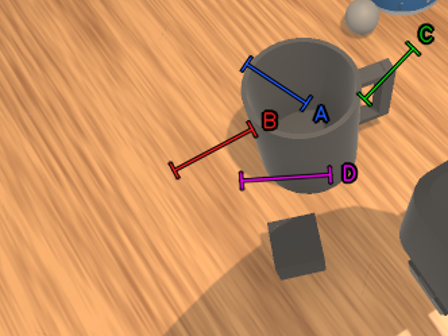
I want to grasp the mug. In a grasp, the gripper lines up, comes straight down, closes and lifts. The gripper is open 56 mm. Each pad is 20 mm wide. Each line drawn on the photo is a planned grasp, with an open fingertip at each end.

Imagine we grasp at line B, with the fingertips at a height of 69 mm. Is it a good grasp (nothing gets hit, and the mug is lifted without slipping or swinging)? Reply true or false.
false
